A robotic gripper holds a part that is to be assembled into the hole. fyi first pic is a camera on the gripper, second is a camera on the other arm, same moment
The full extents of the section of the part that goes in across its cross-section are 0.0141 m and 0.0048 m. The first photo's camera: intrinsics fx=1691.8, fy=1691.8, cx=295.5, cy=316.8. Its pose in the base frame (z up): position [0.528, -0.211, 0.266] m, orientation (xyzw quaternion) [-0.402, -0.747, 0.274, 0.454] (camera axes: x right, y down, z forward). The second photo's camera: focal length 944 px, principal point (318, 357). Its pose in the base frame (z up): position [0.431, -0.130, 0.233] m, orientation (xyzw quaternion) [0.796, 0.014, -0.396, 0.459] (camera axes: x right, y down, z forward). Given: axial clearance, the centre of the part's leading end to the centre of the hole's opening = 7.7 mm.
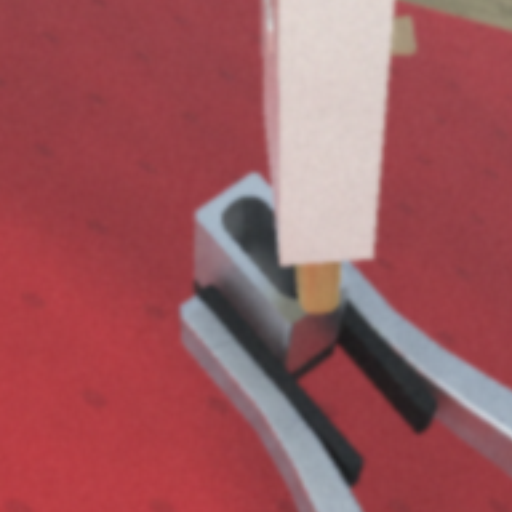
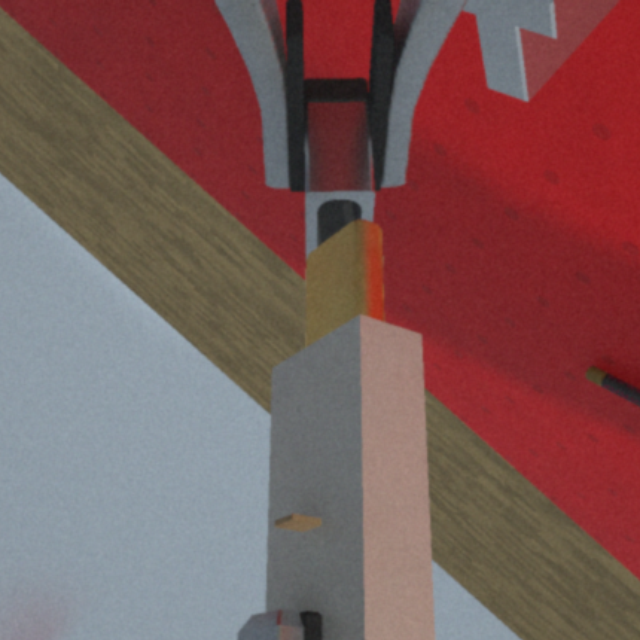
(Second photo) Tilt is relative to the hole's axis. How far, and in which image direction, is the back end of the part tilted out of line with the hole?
1.8° to the left
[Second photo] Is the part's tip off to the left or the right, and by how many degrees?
The right, 1.8°
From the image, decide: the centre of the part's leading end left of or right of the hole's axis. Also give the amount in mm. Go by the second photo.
0.6 mm right
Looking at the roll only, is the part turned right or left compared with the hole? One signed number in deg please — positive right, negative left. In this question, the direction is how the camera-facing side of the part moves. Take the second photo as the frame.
+34.2
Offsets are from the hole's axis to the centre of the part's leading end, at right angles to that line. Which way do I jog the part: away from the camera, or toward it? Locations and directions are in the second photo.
away
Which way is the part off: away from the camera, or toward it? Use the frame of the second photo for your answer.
toward
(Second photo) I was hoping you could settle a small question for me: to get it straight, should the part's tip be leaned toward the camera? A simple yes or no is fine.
No
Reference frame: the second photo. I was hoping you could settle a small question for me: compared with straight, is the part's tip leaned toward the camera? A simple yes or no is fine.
Yes
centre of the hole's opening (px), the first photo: (272, 246)
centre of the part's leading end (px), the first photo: (314, 264)
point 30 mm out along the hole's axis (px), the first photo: (287, 125)
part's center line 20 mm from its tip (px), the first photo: (317, 167)
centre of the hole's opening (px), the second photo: (338, 233)
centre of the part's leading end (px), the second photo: (343, 242)
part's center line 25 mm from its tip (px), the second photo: (344, 408)
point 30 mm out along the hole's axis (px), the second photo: (346, 407)
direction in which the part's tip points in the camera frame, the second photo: [0.00, -0.91, 0.41]
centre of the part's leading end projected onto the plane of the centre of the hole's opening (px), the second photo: (341, 201)
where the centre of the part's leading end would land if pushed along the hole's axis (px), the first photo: (310, 291)
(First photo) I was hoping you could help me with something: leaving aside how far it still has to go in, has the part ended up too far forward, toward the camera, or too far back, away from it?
forward
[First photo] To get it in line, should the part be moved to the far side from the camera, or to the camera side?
To the far side from the camera, 5.3 mm.
